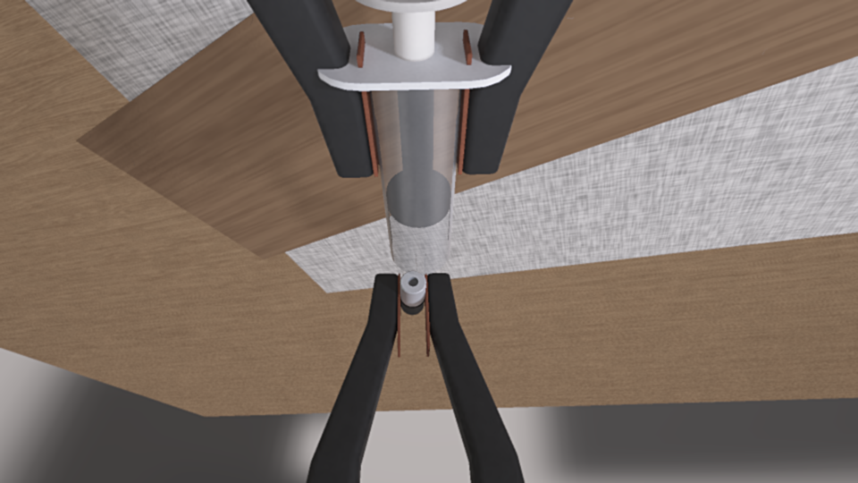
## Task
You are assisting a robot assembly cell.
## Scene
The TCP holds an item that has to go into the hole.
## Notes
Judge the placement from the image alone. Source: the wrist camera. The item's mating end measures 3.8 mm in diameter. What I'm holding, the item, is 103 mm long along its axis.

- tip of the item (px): (421, 271)
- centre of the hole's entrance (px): (413, 281)
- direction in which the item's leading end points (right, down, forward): [0.00, 0.59, 0.81]
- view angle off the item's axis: 32°
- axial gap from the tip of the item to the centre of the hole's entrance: 0.0069 m
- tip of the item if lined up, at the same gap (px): (413, 273)
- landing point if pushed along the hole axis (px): (420, 279)
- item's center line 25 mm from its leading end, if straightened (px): (423, 236)

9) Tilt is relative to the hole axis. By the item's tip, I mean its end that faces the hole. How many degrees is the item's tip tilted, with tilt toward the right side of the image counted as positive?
3°

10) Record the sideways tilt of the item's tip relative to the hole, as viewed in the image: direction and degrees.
Right, 3°

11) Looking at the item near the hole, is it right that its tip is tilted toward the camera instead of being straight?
Yes

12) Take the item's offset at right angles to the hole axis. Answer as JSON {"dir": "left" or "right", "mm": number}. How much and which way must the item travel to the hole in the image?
{"dir": "left", "mm": 2.9}
